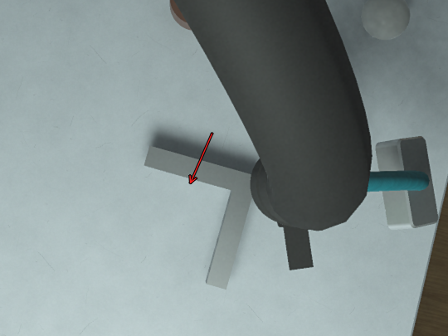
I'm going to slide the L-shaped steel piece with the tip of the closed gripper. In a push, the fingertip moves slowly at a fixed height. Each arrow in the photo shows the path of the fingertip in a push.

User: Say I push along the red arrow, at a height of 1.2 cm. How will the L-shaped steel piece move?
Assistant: It slides, and turns counterclockwise by about 20° (seen from above).
